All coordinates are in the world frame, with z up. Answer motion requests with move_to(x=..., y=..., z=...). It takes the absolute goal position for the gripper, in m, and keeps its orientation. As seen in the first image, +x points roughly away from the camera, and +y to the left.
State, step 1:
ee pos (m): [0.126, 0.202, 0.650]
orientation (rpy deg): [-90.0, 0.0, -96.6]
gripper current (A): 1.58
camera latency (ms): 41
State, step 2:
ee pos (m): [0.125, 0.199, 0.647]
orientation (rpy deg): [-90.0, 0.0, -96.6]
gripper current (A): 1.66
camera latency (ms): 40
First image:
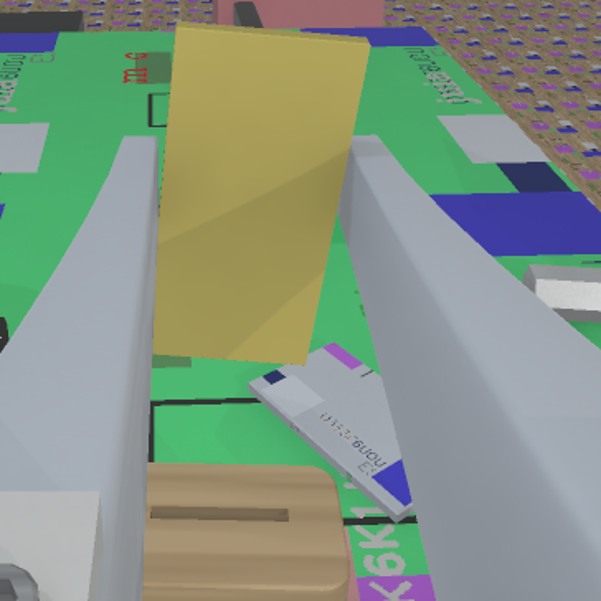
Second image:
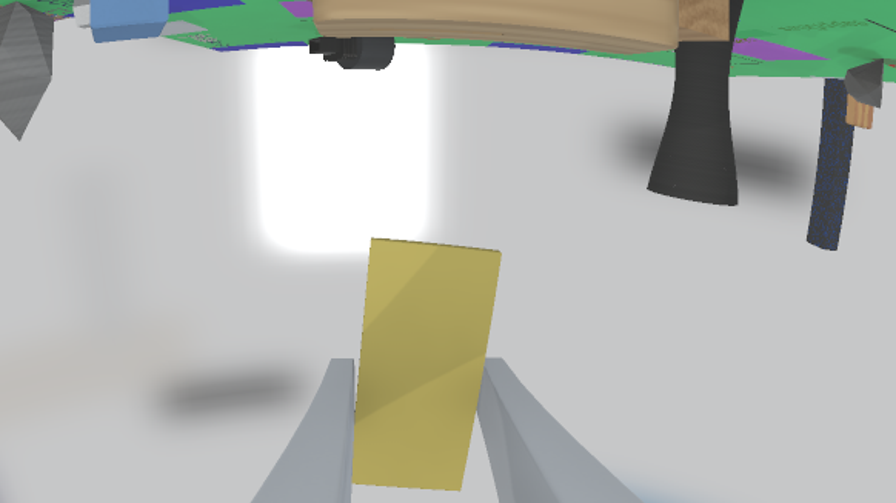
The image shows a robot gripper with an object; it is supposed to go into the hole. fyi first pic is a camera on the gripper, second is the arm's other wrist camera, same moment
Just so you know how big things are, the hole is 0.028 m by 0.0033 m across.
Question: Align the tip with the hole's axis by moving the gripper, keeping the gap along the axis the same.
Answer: move_to(x=0.132, y=0.199, z=0.647)
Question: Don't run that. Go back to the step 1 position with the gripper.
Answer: move_to(x=0.126, y=0.202, z=0.650)
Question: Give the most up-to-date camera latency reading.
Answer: 40 ms
